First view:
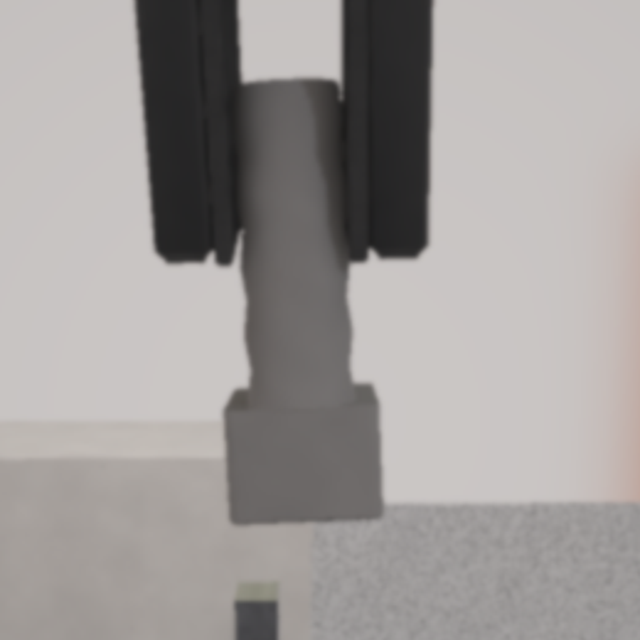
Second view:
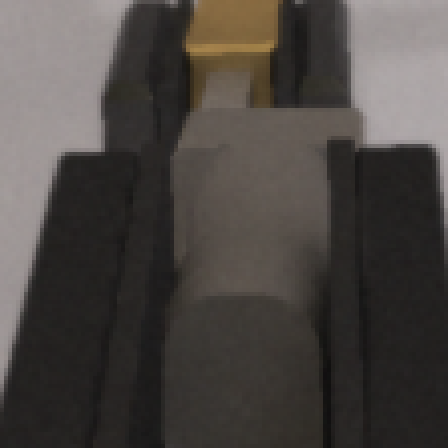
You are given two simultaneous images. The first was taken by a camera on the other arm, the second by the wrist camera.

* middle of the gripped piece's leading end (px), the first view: (307, 502)
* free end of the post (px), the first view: (257, 590)
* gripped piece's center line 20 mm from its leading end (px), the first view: (296, 270)
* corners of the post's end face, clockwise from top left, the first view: (237, 582), (279, 581), (277, 600), (234, 601)
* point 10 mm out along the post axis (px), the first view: (253, 479)
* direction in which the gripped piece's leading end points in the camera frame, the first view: [0.05, 0.99, 0.16]
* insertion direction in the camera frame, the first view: [0.02, 0.99, 0.15]
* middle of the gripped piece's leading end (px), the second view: (277, 206)
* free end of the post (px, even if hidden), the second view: (218, 174)
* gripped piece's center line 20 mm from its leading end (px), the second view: (260, 315)
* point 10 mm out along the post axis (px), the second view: (210, 219)
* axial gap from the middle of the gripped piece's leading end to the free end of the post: 8 mm
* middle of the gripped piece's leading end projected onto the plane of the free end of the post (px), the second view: (279, 172)
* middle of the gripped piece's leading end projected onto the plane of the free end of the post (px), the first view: (309, 589)
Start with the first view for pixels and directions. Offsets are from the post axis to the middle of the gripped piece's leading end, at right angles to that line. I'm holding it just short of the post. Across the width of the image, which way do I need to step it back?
To the left.
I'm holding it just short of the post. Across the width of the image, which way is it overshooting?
To the right.
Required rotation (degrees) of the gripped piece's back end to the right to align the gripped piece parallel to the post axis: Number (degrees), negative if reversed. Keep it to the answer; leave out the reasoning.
1
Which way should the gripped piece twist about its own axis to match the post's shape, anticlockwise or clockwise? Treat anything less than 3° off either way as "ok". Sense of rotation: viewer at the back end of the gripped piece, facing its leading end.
ok
